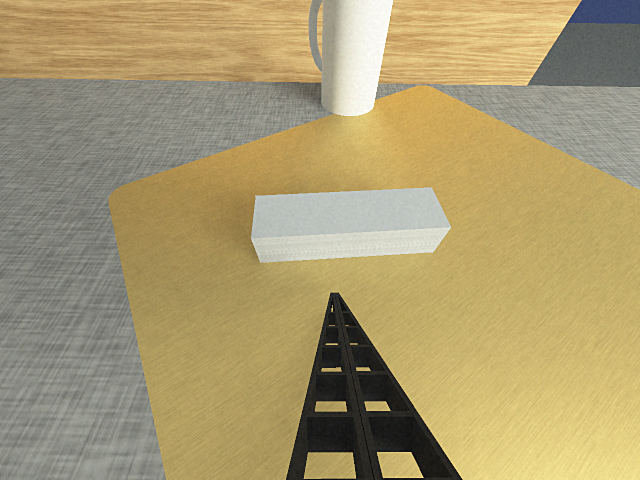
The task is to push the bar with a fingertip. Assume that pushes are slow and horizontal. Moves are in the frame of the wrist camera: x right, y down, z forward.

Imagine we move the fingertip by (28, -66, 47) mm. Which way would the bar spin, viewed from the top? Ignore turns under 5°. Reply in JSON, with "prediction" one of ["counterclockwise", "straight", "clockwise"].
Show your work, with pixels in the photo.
The push goes from (334, 296) to (365, 199).
In the photo, it goes mostly up.
The center of mass is at (346, 224).
The push's line passes right of the center of mass.
Pushing up, right of the center of mass, turns it counterclockwise.
Answer: {"prediction": "counterclockwise"}

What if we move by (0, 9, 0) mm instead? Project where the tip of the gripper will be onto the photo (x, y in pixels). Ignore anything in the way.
(334, 310)

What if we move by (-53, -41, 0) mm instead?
(246, 227)
